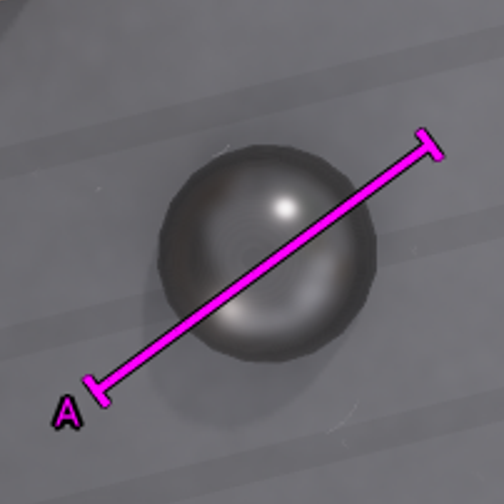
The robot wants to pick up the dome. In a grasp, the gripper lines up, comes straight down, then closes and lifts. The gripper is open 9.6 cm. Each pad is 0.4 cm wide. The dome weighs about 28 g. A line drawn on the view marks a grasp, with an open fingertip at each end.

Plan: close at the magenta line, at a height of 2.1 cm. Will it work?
No.
